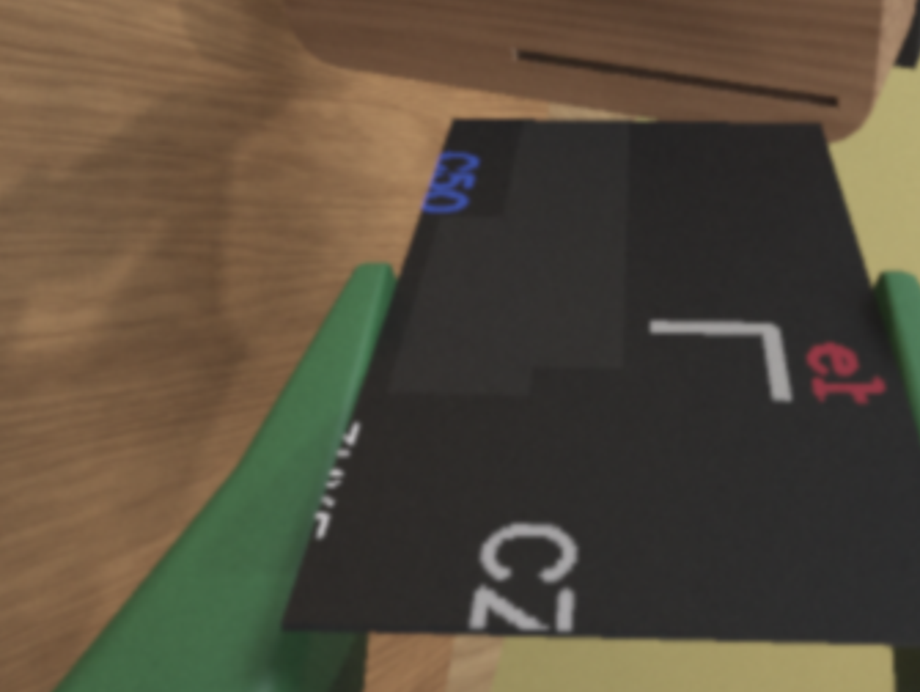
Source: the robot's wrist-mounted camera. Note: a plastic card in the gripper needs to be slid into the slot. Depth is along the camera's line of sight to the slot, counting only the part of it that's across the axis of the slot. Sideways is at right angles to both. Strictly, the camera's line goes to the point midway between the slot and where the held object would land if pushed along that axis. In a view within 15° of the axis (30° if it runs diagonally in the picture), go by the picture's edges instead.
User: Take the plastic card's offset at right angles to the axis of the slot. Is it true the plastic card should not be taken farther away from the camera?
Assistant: No
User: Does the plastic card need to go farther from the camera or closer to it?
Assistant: Farther from the camera, by 1.3 mm.
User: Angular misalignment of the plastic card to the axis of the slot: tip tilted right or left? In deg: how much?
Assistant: 17° left
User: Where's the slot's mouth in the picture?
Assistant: (667, 77)
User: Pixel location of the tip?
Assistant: (636, 122)
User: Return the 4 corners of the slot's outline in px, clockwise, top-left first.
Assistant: (517, 50), (833, 97), (833, 107), (517, 60)
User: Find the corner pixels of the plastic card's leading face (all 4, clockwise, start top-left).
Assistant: (462, 117), (811, 122), (811, 127), (462, 122)
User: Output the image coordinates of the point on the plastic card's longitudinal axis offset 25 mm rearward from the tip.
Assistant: (635, 213)
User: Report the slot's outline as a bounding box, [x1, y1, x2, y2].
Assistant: [517, 50, 833, 107]
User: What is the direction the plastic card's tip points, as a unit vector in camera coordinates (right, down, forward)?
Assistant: [0.03, -0.44, 0.90]
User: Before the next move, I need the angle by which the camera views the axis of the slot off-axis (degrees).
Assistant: 30
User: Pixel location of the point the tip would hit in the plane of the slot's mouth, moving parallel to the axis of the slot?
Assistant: (675, 75)
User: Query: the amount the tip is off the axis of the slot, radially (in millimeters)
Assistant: 1.5
